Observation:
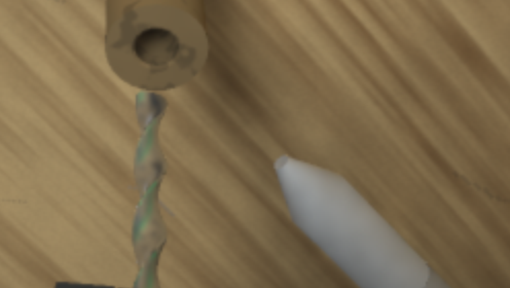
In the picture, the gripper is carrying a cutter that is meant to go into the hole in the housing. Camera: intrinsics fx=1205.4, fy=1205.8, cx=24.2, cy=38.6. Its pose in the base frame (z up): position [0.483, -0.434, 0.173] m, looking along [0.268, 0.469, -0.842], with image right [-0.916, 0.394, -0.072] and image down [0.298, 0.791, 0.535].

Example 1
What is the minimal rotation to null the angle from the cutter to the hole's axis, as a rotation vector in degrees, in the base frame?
[8, -5, 0]

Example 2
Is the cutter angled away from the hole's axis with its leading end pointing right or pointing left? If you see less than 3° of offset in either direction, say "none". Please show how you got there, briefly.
Leading end at [151, 98]
20 mm back along its center line: [149, 228]
If it were straight, that would be at [154, 206]
The difference has a component of 5.9 px left
At about 9.4 px/mm, that's 5.9 / 9.4 = 0.6 mm
Its rear end leans asin(0.6 / 20) = 2° that way, so its leading end points right
So: none

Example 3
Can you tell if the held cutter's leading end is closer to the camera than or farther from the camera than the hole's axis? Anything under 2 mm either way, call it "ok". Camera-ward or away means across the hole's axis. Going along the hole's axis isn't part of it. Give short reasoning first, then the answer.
Leading end at [151, 98], hole at [156, 48]
Gap along the axis ≈ 2.9 mm
Pushed straight in, it lands at [151, 84]
Its miss has a component of 35.8 px farther from the camera
Scale that way ≈ 6.89 px/mm
Offset = 35.8 / 6.89 = 5.2 mm
So: Farther

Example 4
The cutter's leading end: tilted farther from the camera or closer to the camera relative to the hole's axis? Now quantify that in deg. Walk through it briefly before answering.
Leading end at [151, 98]
20 mm back along its center line: [149, 228]
If it were straight, that would be at [154, 206]
The difference has a component of 22.9 px farther from the camera
At about 7.17 px/mm, that's 22.9 / 7.17 = 3.2 mm
Its rear end leans asin(3.2 / 20) = 9° that way, so its leading end points closer to the camera
So: Closer, 9°

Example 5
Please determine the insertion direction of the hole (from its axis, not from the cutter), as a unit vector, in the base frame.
[0.00, 0.00, -1.00]

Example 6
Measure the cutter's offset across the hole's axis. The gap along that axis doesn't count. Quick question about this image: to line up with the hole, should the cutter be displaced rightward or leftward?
It should be displaced rightward.

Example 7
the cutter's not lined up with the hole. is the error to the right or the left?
to the left

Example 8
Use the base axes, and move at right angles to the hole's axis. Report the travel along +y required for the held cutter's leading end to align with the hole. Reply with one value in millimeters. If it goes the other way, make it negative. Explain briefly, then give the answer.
Move right ≈ 0.8 mm, along [-0.95, 0.32, 0.00]
Move farther from the camera ≈ -5.2 mm, along [0.32, 0.95, 0.00]
y: 0.8 × 0.32 + -5.2 × 0.95 = -4.7 mm
So: -4.7

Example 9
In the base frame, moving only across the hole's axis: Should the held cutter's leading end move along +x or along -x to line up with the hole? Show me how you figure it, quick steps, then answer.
Move right ≈ 0.8 mm, along [-0.95, 0.32, 0.00]
Move farther from the camera ≈ -5.2 mm, along [0.32, 0.95, 0.00]
x: 0.8 × -0.95 + -5.2 × 0.32 = -2.4 mm
So: -x

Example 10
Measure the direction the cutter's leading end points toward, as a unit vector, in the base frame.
[-0.08, -0.14, -0.99]

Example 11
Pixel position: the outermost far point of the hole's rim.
[157, 66]

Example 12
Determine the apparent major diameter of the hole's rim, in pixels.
44 px

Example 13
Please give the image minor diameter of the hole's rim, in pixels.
37 px
